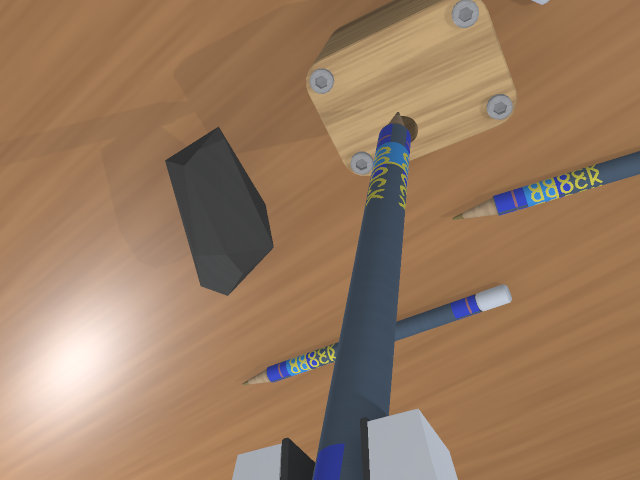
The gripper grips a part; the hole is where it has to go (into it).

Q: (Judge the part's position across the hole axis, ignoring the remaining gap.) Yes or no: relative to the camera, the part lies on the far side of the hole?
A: No

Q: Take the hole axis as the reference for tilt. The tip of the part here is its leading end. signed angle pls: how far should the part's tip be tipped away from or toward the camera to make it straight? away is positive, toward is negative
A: +3°

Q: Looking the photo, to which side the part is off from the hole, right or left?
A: Left
